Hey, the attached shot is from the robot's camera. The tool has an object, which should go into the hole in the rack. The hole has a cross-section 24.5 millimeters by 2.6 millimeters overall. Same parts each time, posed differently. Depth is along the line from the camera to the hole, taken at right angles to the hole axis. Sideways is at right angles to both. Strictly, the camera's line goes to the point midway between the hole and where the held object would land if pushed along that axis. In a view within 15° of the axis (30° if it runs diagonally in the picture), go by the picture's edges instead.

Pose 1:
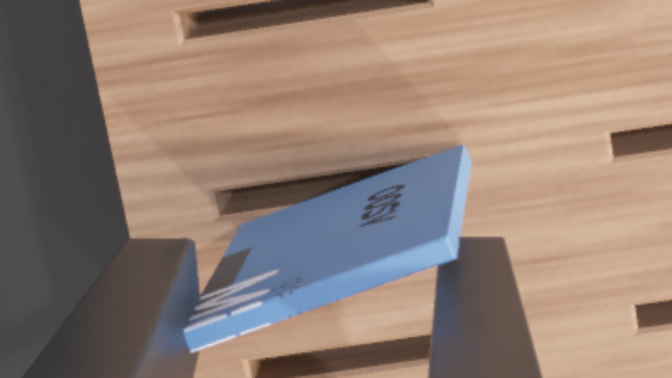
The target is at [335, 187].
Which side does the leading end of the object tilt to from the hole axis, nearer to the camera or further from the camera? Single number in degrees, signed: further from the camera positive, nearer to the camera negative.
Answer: 0
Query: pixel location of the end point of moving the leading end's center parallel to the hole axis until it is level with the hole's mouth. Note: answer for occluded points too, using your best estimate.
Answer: [356, 192]

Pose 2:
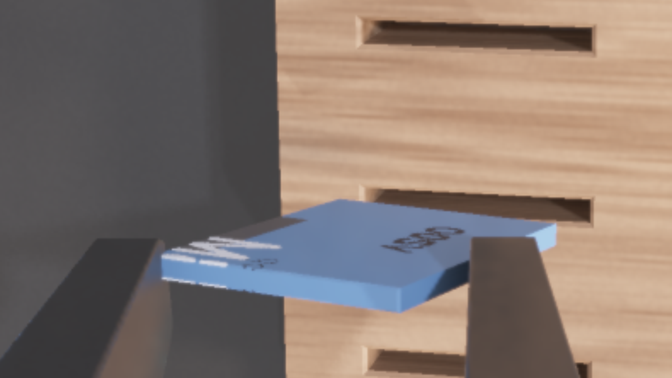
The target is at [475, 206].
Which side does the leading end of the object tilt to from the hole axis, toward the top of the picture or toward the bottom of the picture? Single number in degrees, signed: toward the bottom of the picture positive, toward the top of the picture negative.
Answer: 5
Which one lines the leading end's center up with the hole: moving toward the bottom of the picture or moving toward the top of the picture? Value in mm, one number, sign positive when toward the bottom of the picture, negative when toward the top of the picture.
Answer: 1.9
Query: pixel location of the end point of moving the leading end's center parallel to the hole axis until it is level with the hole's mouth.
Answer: [472, 188]

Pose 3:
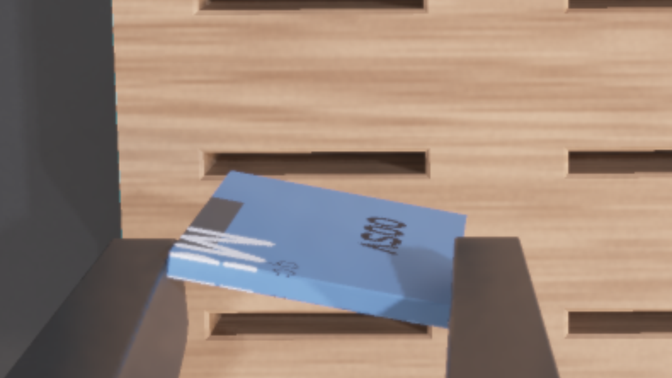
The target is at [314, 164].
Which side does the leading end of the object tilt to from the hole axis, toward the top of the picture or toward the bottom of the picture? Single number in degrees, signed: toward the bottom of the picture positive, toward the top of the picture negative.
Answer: -2
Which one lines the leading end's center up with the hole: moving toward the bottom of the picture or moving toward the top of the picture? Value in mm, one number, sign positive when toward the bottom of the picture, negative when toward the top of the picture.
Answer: -0.6
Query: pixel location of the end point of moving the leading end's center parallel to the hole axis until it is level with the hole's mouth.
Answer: [361, 169]

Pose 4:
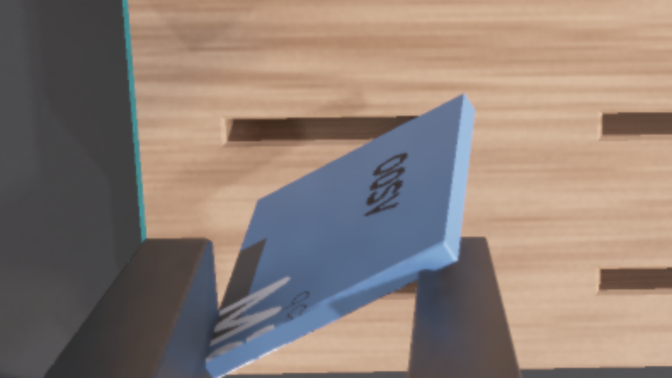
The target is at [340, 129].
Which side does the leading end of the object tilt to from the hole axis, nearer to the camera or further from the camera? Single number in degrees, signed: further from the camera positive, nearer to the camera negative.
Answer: -4
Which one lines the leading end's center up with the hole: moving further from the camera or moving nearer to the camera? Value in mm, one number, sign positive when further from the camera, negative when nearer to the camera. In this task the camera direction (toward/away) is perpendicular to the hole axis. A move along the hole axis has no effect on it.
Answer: 2.7
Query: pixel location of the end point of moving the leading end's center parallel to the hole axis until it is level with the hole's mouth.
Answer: [369, 109]

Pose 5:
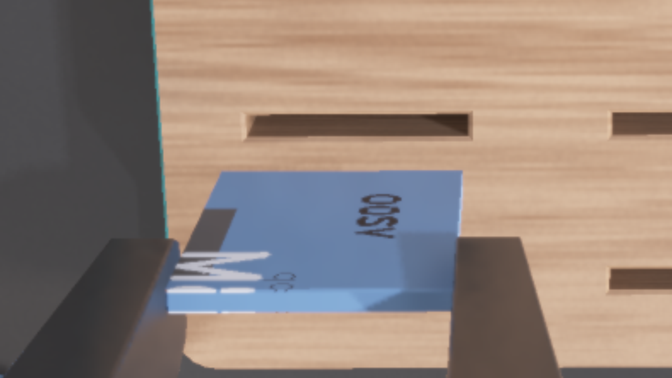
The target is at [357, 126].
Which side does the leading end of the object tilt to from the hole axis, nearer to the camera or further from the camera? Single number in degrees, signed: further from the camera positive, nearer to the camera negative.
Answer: 0
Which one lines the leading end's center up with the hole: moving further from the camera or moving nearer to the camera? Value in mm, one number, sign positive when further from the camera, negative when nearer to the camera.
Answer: 0.0
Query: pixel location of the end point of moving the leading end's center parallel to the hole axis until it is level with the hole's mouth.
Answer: [357, 126]

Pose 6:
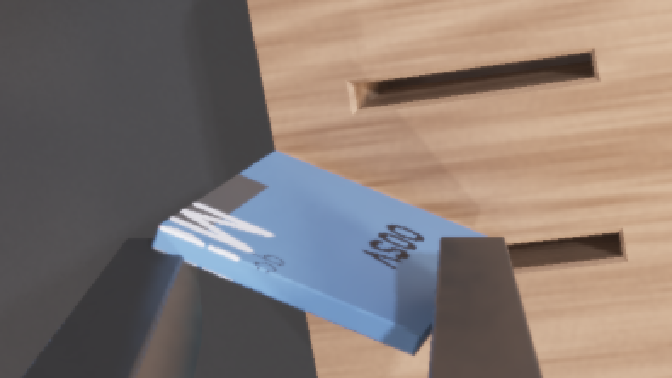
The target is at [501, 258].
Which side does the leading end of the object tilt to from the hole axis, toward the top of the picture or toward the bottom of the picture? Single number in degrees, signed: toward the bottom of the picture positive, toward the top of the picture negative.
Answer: 0
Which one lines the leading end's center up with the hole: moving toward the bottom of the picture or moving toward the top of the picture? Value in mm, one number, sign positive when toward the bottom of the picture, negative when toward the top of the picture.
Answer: 5.7
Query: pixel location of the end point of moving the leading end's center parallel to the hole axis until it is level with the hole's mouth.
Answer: [388, 198]

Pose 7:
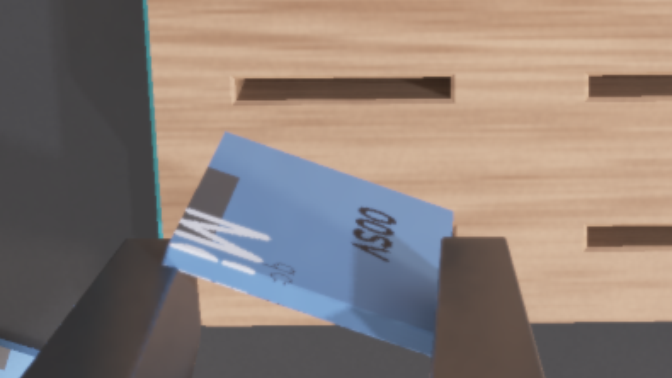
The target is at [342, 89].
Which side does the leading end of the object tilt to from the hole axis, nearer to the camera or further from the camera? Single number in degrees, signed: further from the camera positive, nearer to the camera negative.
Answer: 0
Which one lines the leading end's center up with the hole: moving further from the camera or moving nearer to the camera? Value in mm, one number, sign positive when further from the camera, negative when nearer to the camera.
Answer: -1.5
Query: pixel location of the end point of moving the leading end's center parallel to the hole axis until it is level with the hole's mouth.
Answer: [354, 105]

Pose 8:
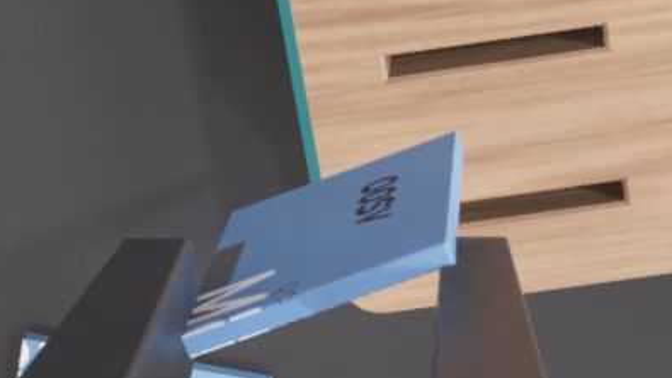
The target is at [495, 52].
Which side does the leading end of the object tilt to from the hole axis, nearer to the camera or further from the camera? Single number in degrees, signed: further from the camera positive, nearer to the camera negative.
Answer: 0
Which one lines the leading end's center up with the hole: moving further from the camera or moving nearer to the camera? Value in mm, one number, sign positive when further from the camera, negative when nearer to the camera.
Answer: -8.4
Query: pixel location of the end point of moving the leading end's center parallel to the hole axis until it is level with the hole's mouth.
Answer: [359, 116]
